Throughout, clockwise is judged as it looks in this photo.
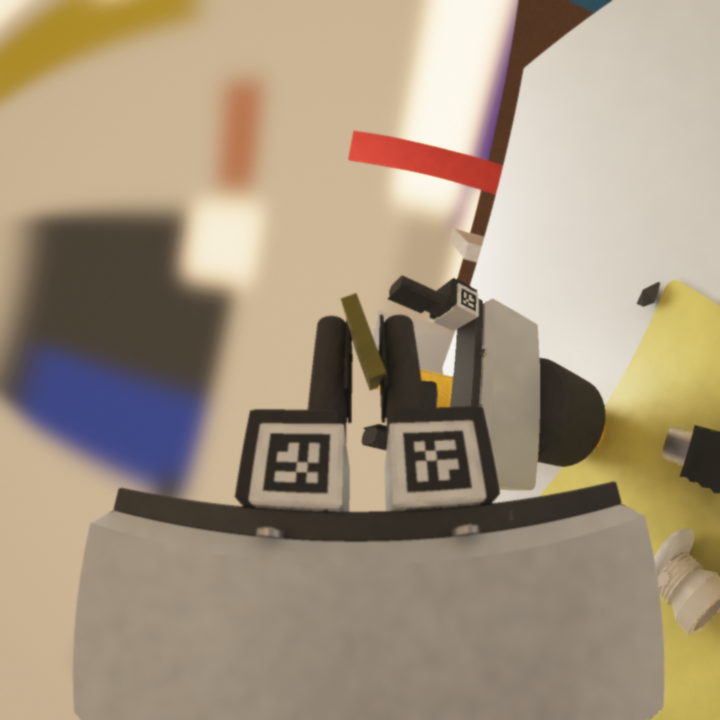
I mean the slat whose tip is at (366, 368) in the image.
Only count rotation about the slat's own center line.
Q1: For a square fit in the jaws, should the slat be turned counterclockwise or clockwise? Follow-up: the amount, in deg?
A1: 19 degrees clockwise
